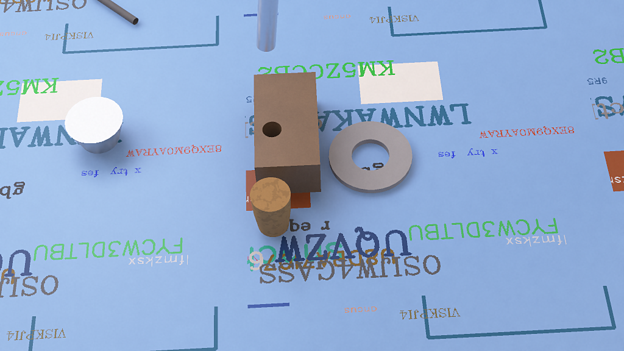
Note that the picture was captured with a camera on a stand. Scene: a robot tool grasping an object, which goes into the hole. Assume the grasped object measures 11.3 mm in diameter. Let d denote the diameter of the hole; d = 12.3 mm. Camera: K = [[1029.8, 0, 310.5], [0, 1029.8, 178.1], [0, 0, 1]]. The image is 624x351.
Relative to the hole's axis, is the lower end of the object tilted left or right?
left
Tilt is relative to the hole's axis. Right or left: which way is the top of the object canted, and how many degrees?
Right, 5 degrees
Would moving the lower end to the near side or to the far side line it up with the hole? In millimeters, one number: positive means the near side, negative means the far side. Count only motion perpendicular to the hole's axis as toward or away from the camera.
+5.0
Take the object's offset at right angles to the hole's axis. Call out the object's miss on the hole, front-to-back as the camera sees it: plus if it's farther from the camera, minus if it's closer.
+5.0 mm
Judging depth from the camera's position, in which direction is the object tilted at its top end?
Toward the camera's position
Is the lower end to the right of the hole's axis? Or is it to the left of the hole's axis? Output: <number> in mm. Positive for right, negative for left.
+1.2
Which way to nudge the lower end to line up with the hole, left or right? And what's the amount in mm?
1.2 mm left
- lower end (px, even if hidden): (265, 45)
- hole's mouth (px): (271, 129)
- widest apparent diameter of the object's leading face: 16 px
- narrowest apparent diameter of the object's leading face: 12 px
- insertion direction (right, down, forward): [0.03, 0.55, 0.83]
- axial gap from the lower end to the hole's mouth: 75.3 mm
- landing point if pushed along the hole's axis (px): (273, 122)
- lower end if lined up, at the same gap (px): (264, 52)
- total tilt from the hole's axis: 6°
